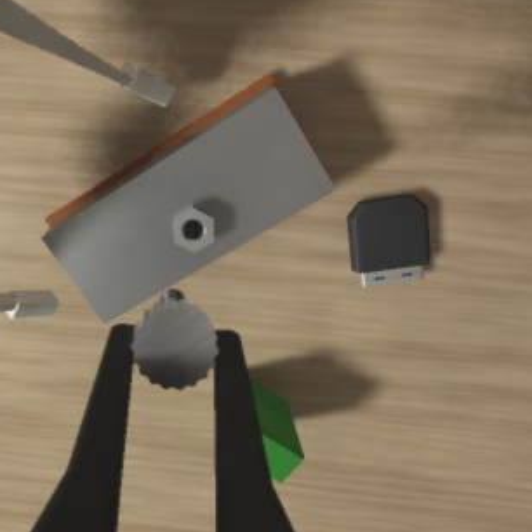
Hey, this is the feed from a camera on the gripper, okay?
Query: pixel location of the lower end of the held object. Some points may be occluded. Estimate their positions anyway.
(173, 301)
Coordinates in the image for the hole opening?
(193, 230)
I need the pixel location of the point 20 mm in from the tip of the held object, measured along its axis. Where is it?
(173, 324)
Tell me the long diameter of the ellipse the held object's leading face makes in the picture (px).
26
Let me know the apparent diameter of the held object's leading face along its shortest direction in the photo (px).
25
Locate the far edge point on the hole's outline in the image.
(193, 240)
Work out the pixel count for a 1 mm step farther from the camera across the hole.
2.4
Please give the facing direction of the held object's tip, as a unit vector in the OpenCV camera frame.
[0.03, -0.10, 0.99]
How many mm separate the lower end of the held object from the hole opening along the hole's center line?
55.3 mm
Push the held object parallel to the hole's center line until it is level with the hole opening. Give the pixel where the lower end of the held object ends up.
(176, 239)
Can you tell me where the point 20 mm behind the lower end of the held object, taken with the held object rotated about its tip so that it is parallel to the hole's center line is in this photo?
(170, 336)
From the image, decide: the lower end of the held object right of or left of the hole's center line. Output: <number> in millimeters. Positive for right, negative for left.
-6.7
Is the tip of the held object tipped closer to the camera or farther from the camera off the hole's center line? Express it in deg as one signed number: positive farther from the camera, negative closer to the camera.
9
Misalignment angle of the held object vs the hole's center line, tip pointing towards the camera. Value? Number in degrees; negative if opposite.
-9
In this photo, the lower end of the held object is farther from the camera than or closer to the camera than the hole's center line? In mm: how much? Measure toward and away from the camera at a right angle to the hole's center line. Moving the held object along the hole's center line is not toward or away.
3.7 mm farther
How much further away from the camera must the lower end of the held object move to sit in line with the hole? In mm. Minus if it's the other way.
-3.7
